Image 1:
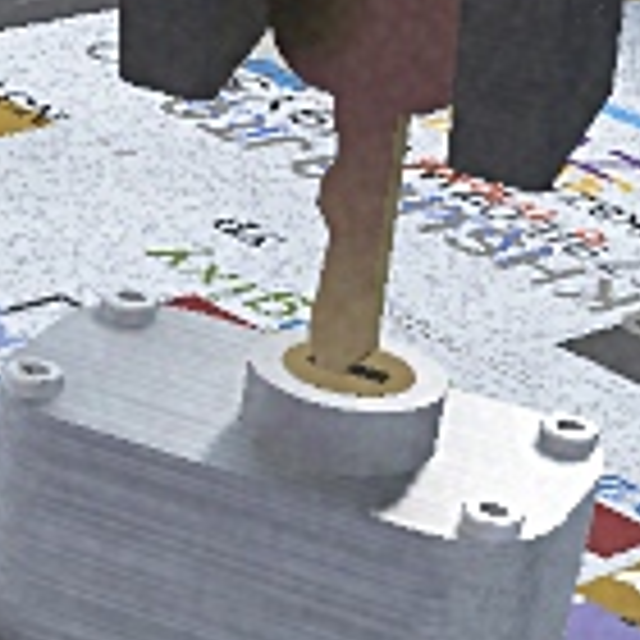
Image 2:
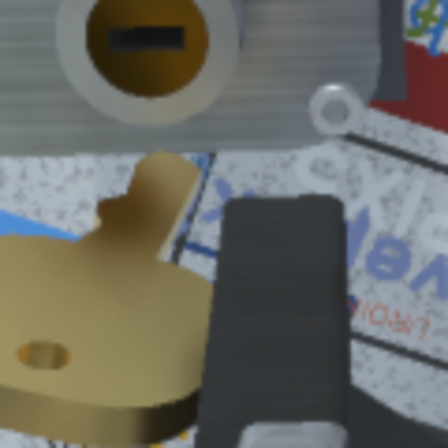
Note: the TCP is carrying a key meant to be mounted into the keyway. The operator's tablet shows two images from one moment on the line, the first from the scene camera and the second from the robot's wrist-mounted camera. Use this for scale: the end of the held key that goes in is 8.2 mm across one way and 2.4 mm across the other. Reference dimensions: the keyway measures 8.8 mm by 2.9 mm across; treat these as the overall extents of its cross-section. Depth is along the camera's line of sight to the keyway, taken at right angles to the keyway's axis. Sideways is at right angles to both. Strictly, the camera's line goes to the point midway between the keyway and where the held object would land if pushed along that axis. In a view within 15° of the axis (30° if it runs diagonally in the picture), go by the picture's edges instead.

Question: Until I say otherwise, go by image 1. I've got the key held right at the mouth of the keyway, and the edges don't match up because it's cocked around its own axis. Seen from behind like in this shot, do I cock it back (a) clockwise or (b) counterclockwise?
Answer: b

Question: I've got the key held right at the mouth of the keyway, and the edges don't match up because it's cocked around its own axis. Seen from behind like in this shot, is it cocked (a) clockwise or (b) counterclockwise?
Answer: a

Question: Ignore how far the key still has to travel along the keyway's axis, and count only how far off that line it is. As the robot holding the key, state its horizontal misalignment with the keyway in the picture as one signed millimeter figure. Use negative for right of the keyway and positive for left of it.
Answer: +1.6 mm

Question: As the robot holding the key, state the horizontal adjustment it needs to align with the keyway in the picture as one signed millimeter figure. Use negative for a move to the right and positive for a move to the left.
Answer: -1.6 mm

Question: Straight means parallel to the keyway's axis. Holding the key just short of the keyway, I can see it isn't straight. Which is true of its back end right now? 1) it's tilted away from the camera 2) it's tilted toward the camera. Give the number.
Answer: 1

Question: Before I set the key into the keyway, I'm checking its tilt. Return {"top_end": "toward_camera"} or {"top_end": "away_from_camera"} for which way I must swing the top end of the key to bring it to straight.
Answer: {"top_end": "toward_camera"}

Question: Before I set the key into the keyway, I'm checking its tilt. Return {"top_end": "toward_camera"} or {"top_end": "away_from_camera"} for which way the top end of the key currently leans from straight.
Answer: {"top_end": "away_from_camera"}

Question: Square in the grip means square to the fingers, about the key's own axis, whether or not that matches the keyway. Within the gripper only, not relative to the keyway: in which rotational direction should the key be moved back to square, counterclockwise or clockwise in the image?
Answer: Counterclockwise

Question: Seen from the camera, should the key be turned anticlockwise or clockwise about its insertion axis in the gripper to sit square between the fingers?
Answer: Anticlockwise

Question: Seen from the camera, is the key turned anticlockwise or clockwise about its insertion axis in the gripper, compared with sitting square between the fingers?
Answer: Clockwise

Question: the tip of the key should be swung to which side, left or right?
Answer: left

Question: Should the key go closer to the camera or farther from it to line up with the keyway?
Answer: Farther

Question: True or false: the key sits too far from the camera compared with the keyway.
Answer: False

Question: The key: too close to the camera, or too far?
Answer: Too close
